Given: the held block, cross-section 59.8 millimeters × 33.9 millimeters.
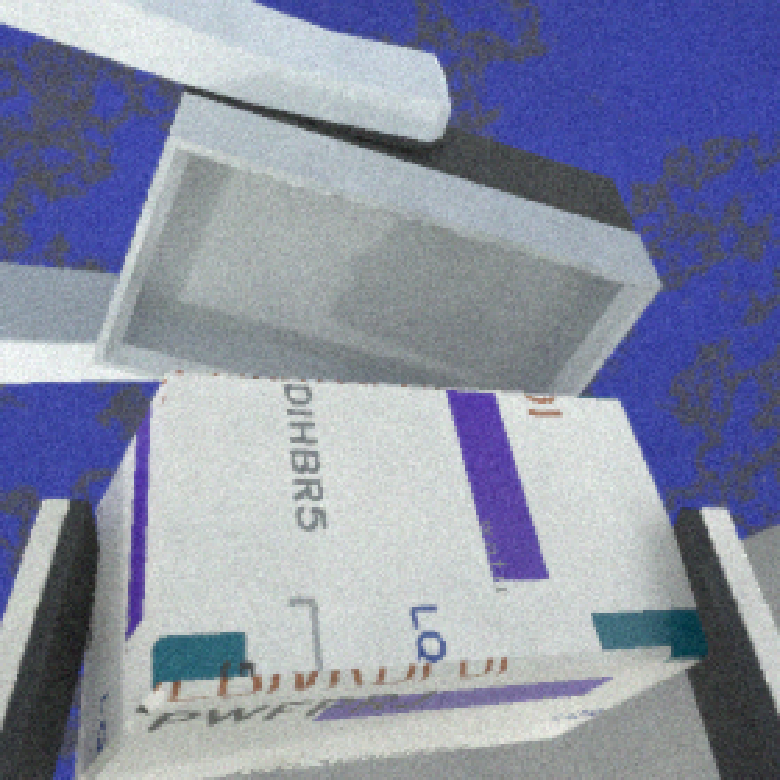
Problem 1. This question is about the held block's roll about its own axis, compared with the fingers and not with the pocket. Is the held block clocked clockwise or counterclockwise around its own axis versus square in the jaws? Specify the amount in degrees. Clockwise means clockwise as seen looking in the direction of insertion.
22° clockwise
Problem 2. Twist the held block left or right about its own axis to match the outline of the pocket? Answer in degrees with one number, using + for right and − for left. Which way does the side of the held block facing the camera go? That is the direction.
-1
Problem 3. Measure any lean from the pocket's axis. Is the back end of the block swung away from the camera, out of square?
Yes
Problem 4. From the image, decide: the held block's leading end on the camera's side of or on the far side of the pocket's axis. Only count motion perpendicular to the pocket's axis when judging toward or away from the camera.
Far side
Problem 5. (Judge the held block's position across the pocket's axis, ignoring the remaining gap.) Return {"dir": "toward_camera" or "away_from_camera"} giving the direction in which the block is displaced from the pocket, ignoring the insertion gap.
{"dir": "away_from_camera"}
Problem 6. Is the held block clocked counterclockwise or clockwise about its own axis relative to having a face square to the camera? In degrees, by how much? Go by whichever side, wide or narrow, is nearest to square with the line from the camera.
27° clockwise
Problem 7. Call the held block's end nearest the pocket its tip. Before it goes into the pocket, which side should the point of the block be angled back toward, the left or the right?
It should be angled back toward the right.
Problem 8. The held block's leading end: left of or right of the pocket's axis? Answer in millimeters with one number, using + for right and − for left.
-1.3
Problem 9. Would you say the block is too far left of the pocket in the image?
Yes
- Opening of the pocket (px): (366, 326)
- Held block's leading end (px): (360, 448)
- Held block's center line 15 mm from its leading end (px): (381, 584)
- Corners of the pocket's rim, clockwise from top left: (187, 163), (629, 296), (510, 455), (117, 354)
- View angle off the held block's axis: 68°
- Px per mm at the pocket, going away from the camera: 5.1
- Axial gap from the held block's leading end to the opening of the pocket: 12.8 mm
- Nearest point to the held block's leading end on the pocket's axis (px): (369, 409)
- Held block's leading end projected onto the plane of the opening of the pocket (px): (358, 364)
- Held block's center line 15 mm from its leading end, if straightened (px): (362, 574)
